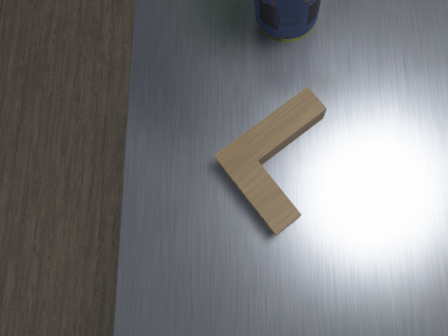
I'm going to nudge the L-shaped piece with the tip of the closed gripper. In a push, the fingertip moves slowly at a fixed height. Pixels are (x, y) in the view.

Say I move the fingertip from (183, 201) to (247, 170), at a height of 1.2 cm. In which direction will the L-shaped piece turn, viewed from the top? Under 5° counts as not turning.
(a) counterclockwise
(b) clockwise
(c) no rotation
c
